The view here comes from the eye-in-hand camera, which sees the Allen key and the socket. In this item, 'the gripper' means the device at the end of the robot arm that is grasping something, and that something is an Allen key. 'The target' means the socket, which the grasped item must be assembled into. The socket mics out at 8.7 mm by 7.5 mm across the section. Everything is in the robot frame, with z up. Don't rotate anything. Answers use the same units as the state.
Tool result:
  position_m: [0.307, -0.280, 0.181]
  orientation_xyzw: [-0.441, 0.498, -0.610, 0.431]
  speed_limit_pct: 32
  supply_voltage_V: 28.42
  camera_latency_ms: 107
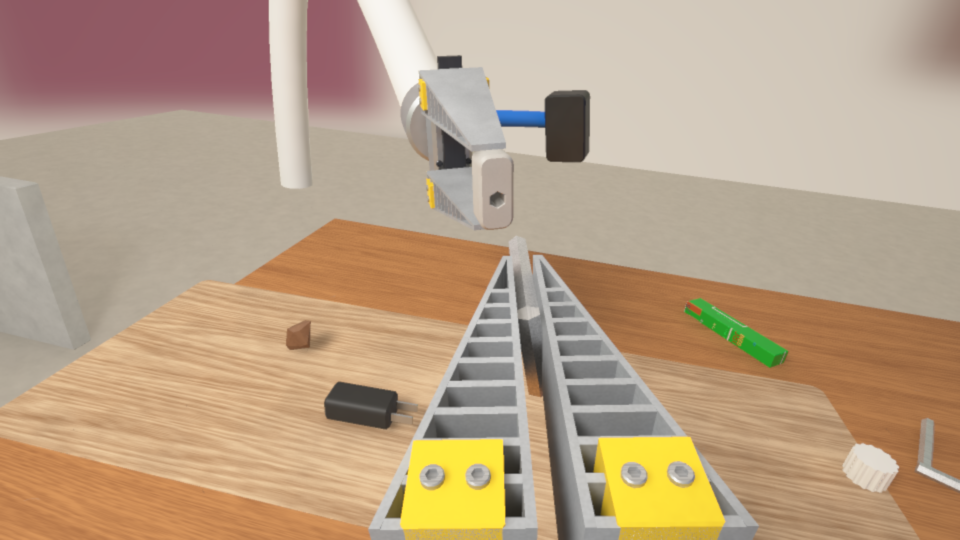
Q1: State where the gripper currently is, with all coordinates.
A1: [0.307, -0.280, 0.181]
